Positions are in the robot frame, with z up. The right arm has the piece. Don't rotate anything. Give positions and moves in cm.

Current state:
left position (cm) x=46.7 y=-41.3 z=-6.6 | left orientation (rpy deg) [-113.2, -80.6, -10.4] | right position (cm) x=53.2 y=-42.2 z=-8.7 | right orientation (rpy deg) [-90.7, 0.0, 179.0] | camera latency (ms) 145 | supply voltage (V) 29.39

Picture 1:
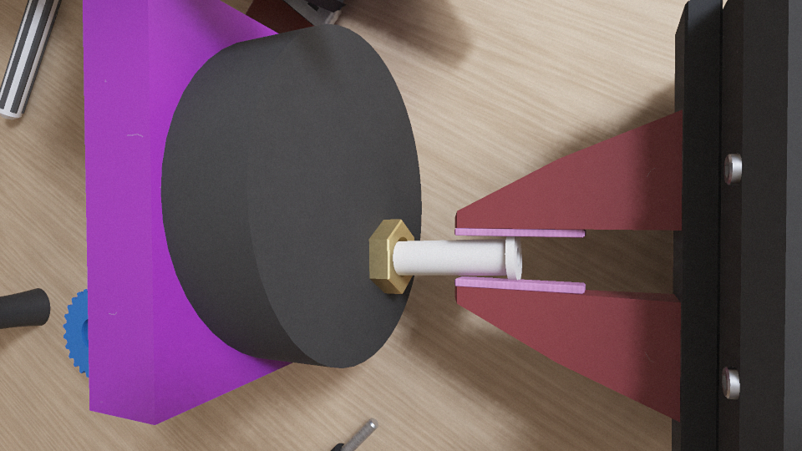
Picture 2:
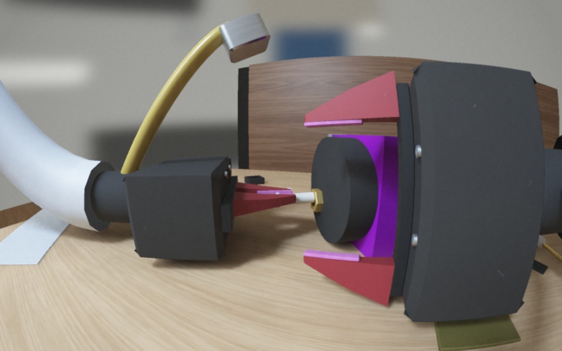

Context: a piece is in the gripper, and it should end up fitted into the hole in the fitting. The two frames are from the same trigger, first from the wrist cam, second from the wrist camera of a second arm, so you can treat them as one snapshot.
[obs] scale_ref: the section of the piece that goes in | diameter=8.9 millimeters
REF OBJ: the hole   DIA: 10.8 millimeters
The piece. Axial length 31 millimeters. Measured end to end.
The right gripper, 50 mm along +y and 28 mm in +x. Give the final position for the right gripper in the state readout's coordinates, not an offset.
x=56.0 y=-37.2 z=-8.7
